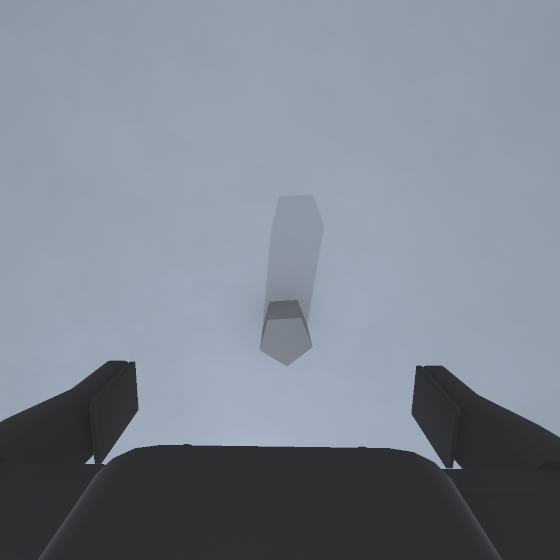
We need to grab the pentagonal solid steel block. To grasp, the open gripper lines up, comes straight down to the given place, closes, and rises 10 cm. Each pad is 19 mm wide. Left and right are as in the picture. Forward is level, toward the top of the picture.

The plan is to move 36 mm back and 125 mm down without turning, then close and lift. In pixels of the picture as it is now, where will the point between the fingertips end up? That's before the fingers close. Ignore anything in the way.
(277, 347)

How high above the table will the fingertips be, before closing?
15 mm

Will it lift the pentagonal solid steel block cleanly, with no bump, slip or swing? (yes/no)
no
